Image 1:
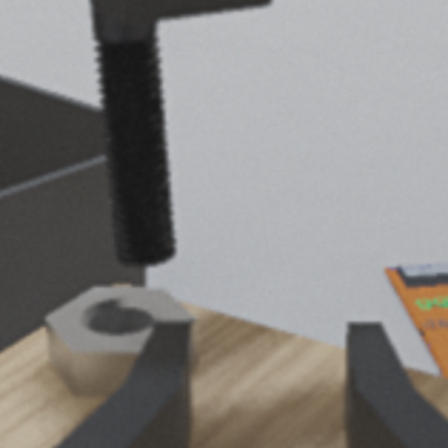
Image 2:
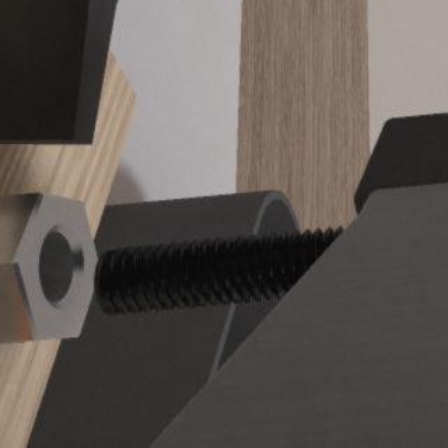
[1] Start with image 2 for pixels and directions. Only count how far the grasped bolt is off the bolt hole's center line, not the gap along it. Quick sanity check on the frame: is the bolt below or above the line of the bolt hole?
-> Below
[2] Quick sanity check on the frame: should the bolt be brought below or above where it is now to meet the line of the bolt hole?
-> Above
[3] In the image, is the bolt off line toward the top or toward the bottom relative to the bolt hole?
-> Toward the bottom
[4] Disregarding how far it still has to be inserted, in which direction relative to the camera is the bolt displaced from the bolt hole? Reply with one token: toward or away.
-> toward
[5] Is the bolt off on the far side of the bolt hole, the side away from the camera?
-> No
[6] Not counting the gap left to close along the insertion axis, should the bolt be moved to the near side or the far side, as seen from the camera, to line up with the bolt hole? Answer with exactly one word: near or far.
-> far
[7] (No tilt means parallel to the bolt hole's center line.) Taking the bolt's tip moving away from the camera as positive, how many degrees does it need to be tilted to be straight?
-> 2°
